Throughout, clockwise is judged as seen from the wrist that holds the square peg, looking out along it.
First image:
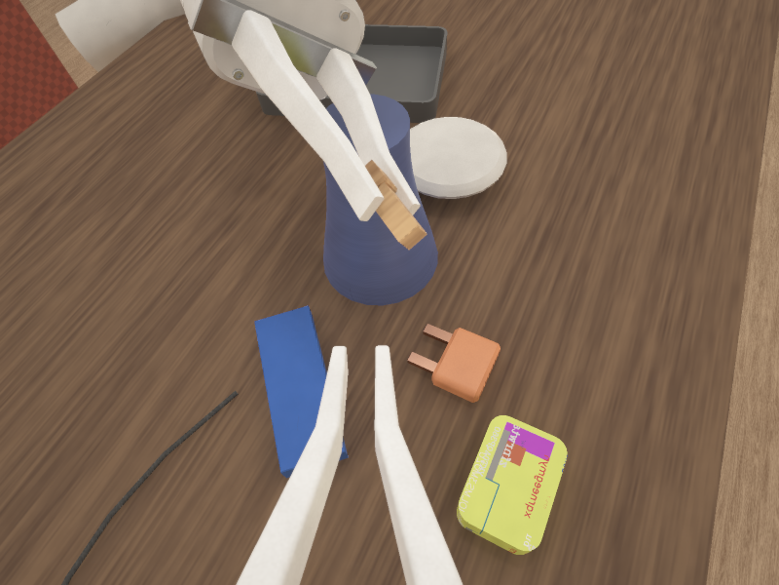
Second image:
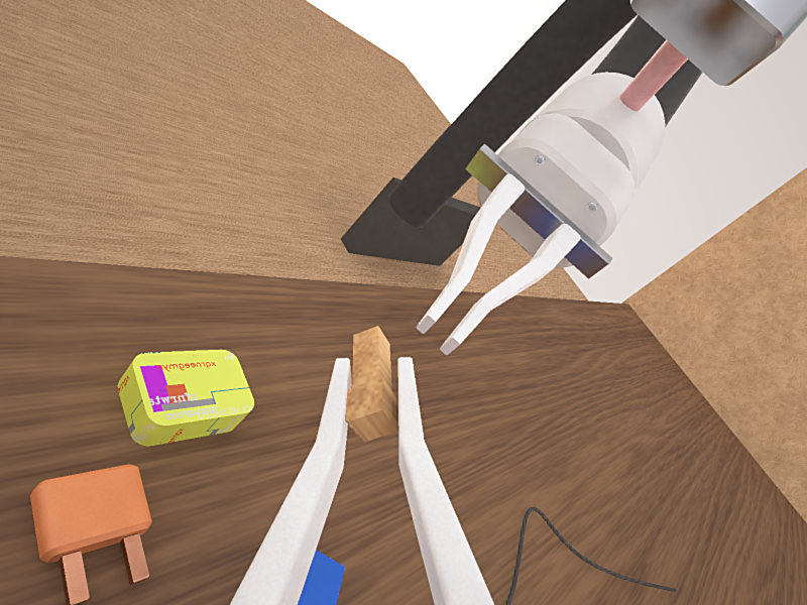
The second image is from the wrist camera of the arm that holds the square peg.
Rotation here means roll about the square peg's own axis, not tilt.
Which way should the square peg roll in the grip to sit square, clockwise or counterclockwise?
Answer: Clockwise
